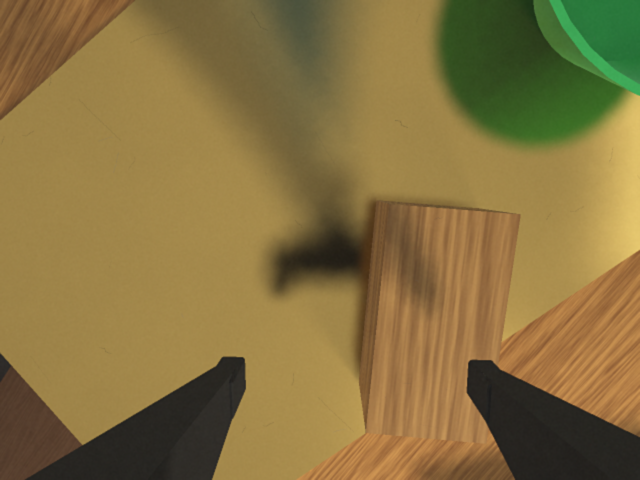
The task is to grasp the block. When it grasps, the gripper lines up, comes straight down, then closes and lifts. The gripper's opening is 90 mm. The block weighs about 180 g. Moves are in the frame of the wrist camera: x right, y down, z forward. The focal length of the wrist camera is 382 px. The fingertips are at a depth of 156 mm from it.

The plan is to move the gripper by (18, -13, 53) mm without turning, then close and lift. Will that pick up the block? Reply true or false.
false
